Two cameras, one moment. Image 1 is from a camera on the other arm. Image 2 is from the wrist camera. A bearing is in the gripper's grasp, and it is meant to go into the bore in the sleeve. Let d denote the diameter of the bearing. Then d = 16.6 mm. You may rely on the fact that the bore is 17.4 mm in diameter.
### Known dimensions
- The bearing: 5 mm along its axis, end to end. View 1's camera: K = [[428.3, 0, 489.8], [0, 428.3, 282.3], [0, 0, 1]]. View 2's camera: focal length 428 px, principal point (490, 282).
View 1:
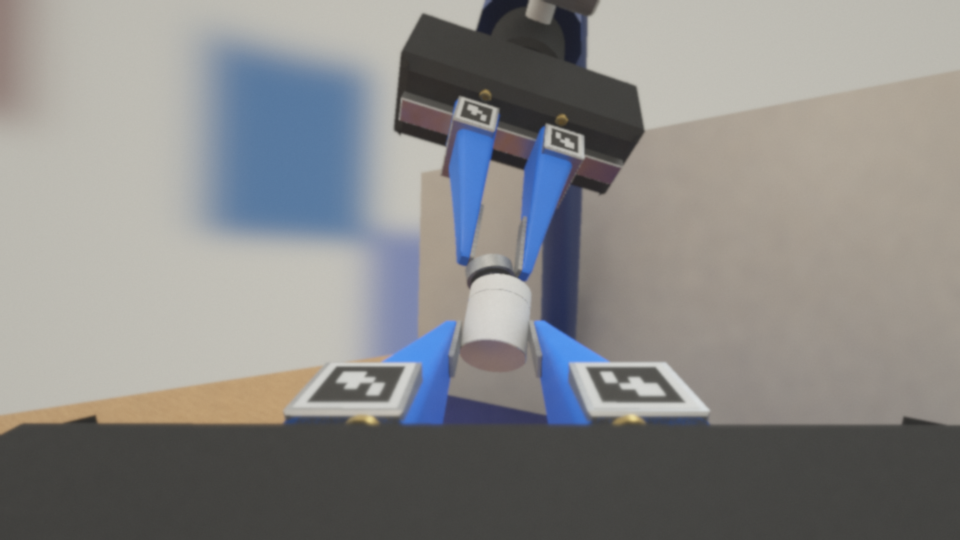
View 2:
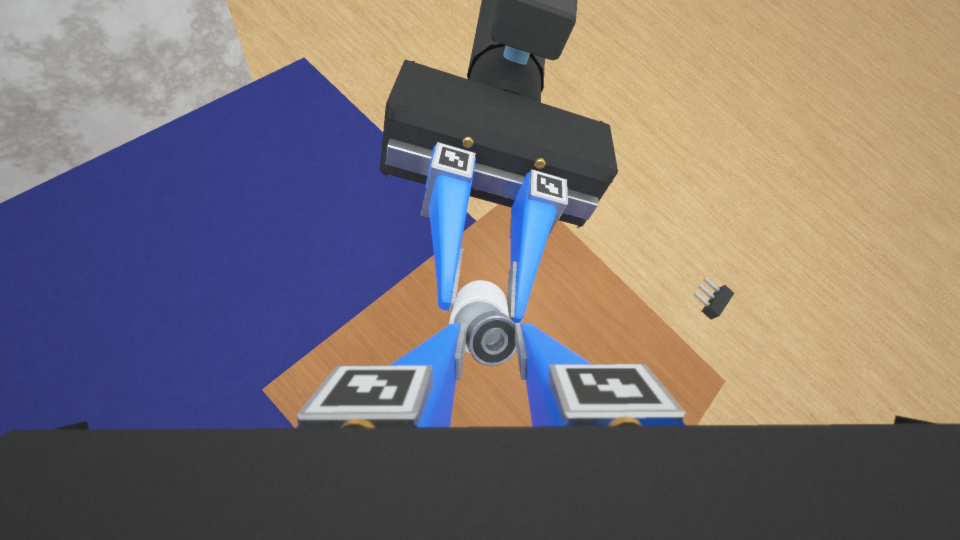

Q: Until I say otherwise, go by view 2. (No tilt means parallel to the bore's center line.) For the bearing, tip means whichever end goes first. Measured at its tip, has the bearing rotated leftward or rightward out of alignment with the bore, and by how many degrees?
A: Leftward, 15°
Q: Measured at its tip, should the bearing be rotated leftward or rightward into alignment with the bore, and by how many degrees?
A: Rightward, 15°
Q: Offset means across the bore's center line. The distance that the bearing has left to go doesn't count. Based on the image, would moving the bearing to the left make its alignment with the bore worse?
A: No
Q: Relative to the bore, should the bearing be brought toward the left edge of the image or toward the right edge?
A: It should be brought toward the left edge.
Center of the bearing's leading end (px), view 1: (491, 280)
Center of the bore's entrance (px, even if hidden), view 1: (500, 292)
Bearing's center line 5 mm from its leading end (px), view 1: (488, 269)
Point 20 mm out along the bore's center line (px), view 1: (506, 248)
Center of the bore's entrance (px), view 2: (479, 326)
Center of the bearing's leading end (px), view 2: (490, 335)
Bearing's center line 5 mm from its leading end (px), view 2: (494, 341)
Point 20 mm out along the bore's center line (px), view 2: (477, 350)
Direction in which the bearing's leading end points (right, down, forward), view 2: [-0.26, -0.25, 0.93]
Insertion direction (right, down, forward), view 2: [0.00, -0.24, 0.97]
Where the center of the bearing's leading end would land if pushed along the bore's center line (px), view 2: (490, 330)
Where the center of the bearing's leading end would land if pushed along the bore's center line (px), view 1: (489, 292)
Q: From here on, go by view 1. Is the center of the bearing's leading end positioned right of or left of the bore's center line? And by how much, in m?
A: 0.004 m left
